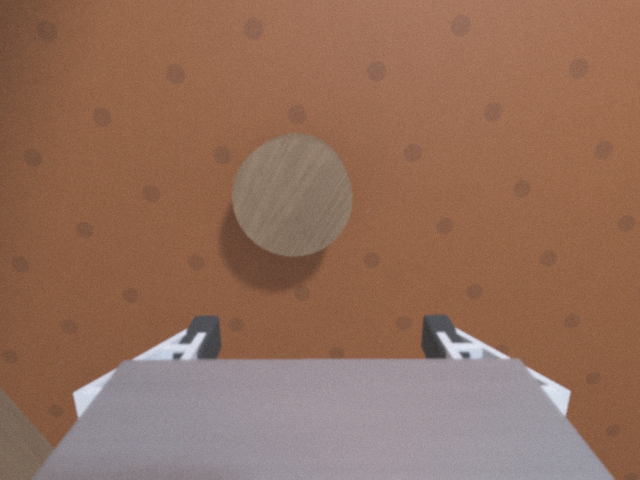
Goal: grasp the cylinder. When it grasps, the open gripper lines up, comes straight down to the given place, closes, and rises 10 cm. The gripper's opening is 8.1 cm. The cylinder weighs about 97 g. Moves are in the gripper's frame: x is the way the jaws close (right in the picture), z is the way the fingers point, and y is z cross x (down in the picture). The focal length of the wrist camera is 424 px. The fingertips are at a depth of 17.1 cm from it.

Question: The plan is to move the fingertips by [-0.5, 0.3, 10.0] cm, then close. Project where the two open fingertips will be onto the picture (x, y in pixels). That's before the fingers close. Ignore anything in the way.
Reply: [248, 255] and [376, 255]

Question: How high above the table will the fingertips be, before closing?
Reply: 3.0 cm

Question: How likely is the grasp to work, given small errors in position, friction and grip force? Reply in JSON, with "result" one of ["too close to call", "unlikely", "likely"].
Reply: {"result": "unlikely"}

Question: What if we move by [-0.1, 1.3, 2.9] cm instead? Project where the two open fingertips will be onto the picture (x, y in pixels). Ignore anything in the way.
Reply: [234, 325] and [404, 325]

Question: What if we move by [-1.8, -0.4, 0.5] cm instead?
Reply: [179, 317] and [376, 317]

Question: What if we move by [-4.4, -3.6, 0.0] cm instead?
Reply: [96, 248] and [311, 247]

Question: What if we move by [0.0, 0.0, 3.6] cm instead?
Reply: [237, 294] and [404, 293]

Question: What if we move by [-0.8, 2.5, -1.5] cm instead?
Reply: [196, 409] and [406, 409]

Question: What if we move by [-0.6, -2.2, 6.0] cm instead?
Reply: [232, 236] and [387, 236]

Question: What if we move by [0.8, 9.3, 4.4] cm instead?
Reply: [265, 438] and [407, 438]

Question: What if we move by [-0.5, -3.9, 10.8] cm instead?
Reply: [246, 187] and [377, 187]
